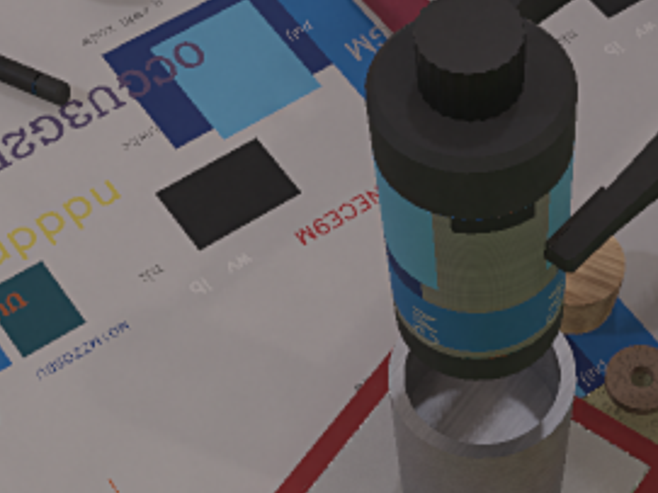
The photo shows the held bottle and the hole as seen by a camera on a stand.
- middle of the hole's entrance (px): (482, 374)
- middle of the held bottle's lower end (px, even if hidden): (479, 312)
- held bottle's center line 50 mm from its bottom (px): (474, 175)
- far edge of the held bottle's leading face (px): (479, 250)
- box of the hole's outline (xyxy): [403, 307, 560, 444]
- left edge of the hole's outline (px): (403, 373)
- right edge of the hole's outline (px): (560, 374)
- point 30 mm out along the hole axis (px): (482, 311)
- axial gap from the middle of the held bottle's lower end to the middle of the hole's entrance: 30.7 mm
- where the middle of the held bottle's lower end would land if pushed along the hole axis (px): (479, 376)
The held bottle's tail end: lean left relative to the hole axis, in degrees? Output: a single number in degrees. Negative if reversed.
+1
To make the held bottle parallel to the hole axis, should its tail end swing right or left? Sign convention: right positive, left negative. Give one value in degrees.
+1
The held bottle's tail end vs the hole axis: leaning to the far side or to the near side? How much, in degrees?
far side, 1°
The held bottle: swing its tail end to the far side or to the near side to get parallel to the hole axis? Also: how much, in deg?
near side, 1°
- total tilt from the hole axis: 2°
